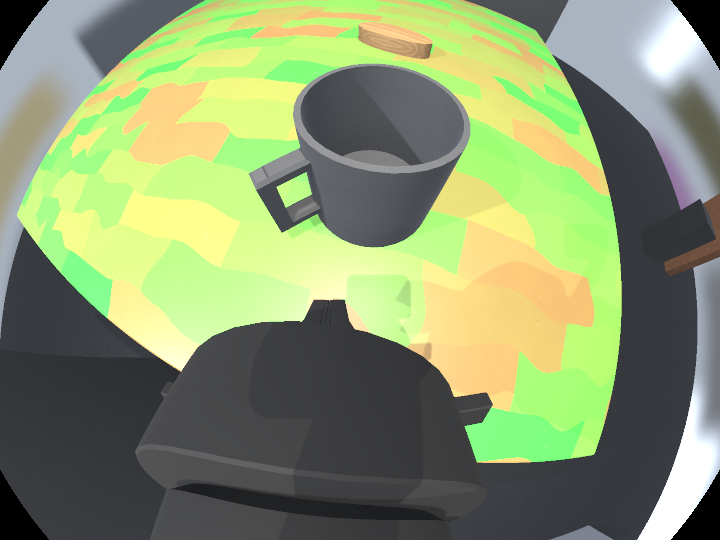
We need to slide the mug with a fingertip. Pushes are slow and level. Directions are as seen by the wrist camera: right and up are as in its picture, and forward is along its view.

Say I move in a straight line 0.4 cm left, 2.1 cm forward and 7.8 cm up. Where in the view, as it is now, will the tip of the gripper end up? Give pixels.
(328, 164)

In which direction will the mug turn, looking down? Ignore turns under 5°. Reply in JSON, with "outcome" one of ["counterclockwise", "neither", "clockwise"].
{"outcome": "clockwise"}

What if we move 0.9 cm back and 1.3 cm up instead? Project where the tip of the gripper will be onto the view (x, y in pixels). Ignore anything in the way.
(326, 282)

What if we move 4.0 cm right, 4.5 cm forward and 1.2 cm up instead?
(401, 280)

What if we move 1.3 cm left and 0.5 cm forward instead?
(304, 308)

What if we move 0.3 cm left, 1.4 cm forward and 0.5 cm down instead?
(327, 316)

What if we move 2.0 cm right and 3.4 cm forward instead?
(370, 301)
